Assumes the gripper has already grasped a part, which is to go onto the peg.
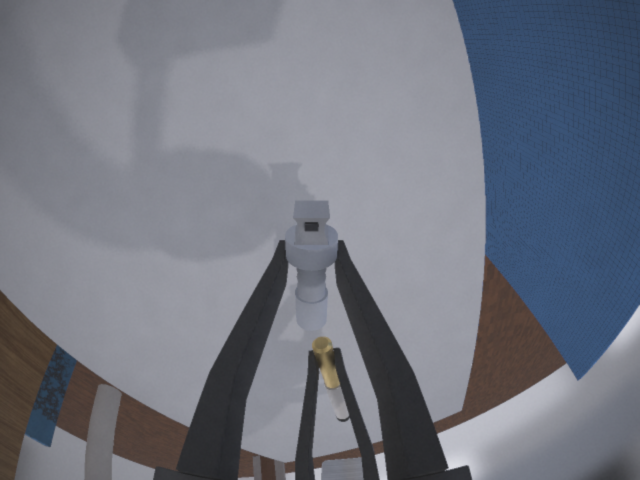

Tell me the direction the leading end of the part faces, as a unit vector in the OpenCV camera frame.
[-0.02, 0.82, 0.57]

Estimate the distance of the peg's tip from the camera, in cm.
18.9 cm

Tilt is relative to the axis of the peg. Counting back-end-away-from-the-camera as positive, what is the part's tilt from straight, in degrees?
2 degrees

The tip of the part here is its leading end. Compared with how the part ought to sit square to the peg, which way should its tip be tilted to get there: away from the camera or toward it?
Away from the camera

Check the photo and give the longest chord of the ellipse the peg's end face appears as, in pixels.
14 px

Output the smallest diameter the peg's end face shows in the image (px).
12 px

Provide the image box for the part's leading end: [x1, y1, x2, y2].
[296, 308, 326, 330]

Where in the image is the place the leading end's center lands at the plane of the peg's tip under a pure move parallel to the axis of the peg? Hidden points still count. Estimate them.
(316, 337)

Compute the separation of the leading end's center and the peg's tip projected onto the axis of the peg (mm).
20.2 mm

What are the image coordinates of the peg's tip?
(321, 343)

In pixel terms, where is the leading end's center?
(311, 319)

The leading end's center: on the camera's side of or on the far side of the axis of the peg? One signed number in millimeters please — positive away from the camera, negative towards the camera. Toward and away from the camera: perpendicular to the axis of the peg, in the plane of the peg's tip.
+5.5

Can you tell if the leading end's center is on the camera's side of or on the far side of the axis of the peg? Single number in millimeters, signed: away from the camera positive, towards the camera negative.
+5.5

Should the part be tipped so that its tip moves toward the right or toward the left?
Its tip should move toward the right.

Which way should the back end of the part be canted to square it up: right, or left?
It should be canted left.

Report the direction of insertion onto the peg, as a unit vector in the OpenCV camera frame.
[0.16, 0.77, 0.62]

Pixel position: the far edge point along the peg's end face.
(319, 337)

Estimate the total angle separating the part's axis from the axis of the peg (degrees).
11 deg
